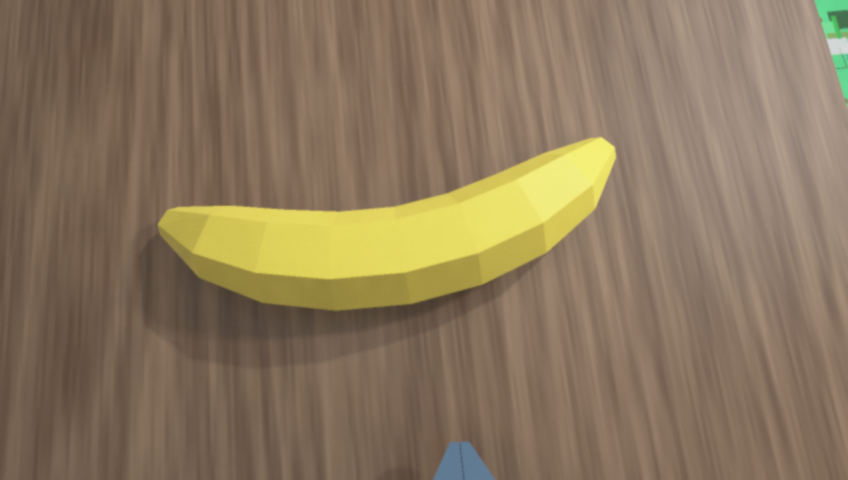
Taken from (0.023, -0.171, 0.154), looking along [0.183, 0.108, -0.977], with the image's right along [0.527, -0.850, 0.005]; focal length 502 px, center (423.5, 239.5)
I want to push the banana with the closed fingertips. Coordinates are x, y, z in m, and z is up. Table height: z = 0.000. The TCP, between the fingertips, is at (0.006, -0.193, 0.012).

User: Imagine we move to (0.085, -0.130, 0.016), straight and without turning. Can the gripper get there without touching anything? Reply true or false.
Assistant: false
